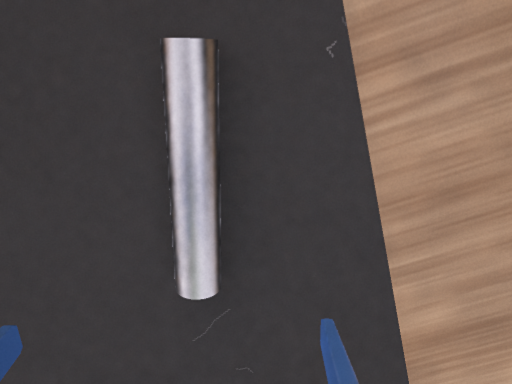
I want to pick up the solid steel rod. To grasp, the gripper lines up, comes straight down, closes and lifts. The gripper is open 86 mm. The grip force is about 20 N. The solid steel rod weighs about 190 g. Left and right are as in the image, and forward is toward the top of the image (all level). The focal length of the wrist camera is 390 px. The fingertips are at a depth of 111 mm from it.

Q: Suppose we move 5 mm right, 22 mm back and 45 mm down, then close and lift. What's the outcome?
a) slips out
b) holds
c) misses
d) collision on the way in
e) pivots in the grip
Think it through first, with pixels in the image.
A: Open fingertips: (103, 305) and (312, 301)
Their height above the table: 9 mm
Way in: clear.
Between the pads: nothing. They close 3 mm to the side of it.
Answer: c

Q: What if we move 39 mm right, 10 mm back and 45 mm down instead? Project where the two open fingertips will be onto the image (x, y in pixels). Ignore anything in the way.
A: (185, 279) and (399, 274)

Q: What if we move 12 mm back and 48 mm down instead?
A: (92, 279) and (301, 275)

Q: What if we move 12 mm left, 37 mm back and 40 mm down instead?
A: (64, 341) and (271, 337)

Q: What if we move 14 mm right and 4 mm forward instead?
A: (66, 324) and (371, 318)

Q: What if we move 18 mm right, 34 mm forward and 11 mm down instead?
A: (79, 212) and (385, 205)
